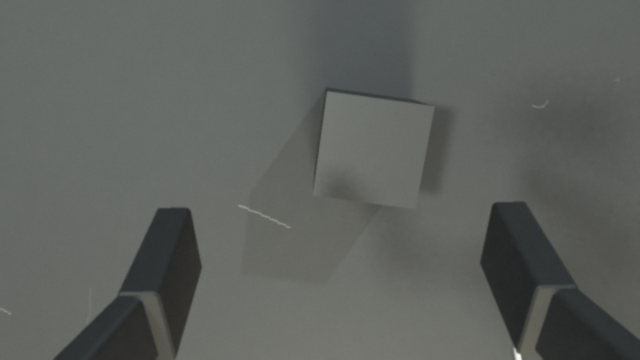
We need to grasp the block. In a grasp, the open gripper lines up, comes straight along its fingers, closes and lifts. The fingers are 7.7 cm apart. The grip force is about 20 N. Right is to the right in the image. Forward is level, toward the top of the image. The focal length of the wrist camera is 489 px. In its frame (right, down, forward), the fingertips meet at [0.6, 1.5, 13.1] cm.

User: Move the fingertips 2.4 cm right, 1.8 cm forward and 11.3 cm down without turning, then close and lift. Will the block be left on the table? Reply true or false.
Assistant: false

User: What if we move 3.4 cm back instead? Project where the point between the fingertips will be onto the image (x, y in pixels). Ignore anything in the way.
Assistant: [339, 351]

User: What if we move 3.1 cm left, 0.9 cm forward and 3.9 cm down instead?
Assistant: [246, 174]

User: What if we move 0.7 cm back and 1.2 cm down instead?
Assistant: [339, 244]

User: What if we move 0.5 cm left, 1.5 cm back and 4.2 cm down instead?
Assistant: [320, 237]

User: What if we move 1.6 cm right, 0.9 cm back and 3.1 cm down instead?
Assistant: [383, 230]

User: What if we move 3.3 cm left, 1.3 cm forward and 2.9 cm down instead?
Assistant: [234, 168]
